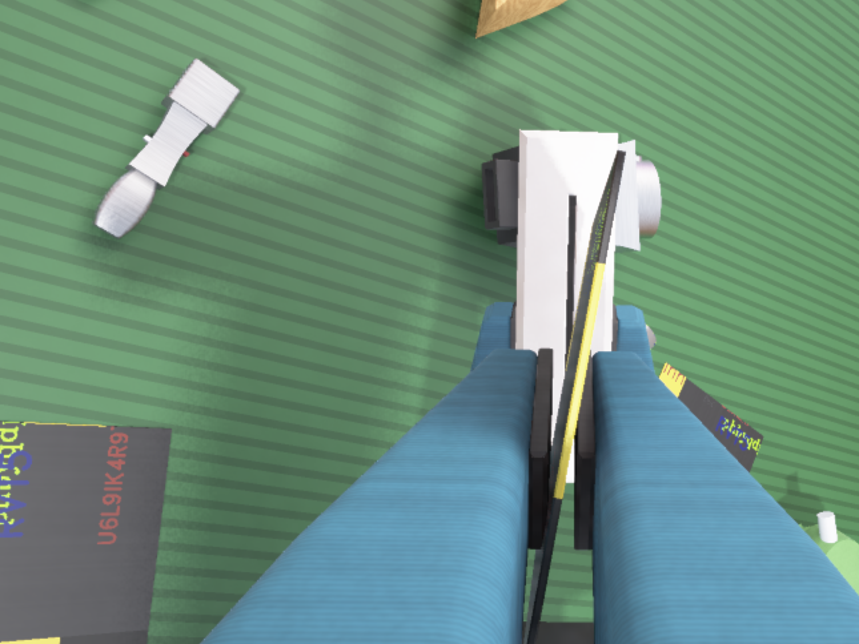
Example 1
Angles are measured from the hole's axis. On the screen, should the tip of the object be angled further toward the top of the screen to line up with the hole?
Yes

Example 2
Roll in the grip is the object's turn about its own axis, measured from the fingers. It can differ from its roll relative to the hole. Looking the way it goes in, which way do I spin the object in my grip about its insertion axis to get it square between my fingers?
Counterclockwise

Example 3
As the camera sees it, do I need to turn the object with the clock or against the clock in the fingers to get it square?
against

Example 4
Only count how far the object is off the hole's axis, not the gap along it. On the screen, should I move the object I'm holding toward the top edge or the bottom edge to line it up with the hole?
top

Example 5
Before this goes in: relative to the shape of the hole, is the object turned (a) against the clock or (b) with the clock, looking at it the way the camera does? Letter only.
b
